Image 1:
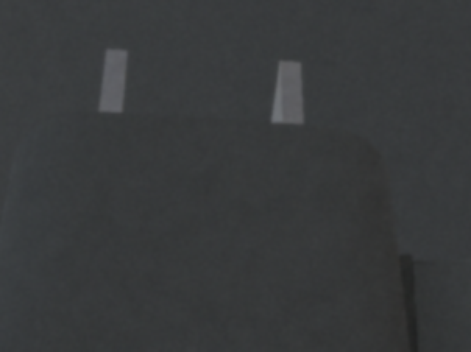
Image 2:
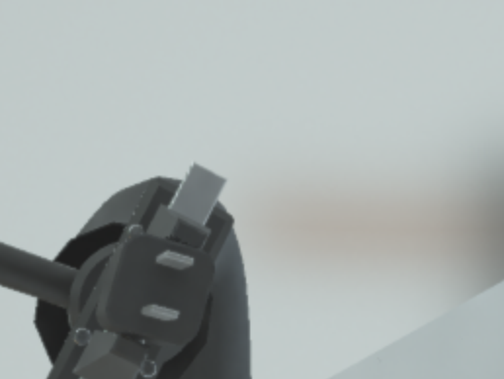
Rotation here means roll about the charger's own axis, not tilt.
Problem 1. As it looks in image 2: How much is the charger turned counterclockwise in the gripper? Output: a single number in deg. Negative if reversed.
11
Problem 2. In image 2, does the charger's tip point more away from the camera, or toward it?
Toward
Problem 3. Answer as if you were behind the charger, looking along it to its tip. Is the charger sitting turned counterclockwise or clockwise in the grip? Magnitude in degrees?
Clockwise, 11°
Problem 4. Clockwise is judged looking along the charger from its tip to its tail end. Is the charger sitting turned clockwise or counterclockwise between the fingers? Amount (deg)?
Counterclockwise, 11°
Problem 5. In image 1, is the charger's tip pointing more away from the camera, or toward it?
Away
